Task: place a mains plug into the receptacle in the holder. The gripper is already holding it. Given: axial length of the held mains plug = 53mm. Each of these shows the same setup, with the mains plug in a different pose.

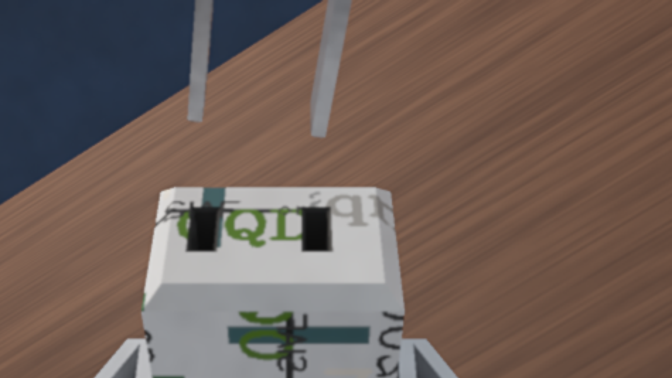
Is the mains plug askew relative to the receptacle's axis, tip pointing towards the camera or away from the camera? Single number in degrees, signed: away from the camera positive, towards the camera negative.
1
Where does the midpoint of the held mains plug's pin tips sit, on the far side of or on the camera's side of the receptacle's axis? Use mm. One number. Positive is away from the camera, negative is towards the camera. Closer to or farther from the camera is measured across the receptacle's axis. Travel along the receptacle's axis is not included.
3
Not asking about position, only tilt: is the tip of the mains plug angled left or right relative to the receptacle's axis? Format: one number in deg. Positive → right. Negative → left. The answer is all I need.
-8
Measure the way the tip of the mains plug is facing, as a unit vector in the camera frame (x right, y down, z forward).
[-0.14, 0.67, 0.73]

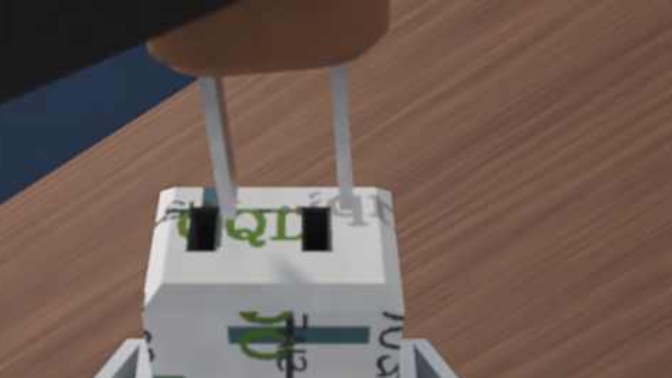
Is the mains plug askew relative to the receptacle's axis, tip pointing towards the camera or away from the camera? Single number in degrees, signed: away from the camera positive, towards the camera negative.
-4
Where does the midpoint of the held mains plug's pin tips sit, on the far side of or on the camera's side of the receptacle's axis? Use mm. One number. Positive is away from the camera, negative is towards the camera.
0
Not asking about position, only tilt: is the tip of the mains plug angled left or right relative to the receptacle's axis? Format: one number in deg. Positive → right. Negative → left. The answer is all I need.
5
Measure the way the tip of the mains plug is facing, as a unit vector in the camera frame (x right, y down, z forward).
[0.09, 0.74, 0.67]

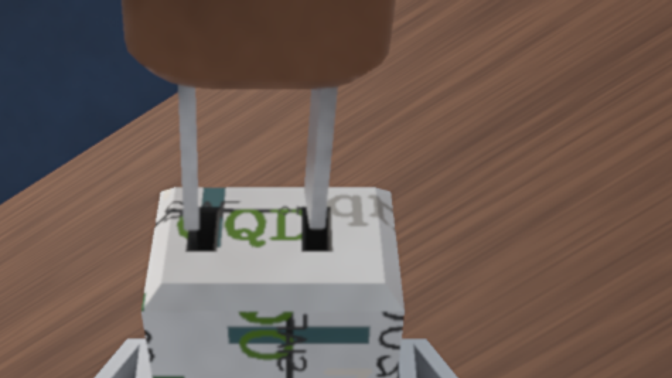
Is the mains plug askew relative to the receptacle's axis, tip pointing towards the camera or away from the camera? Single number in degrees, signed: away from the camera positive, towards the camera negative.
0
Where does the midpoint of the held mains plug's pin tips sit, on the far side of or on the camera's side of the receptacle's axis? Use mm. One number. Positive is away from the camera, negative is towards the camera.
-6
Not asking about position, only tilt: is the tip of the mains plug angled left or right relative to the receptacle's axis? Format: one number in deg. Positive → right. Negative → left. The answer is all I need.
-3
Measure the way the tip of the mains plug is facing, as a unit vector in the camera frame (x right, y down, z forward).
[-0.05, 0.69, 0.72]
